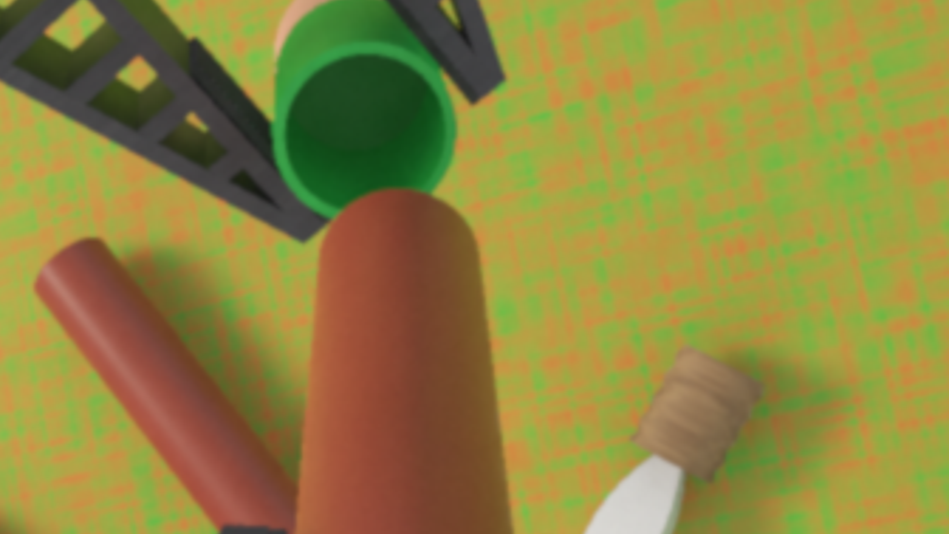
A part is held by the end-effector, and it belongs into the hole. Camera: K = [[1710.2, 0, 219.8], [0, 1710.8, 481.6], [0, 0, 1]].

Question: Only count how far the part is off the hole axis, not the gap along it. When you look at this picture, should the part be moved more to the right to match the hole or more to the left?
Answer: left

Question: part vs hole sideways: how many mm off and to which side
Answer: 1.2 mm, right

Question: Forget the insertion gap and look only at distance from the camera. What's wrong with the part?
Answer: Too far from the camera.

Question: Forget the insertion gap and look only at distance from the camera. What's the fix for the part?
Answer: Move it toward the camera.

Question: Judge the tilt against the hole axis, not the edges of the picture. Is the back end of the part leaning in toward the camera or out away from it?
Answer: away

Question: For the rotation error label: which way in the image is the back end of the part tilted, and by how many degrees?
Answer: Left, 3.7°
